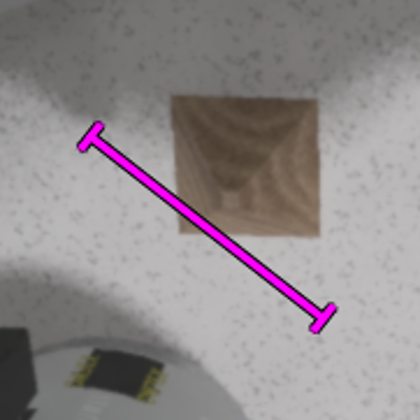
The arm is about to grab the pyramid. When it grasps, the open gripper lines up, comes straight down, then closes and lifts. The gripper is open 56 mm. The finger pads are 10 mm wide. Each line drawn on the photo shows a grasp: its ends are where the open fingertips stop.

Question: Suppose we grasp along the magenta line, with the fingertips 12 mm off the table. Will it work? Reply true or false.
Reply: false
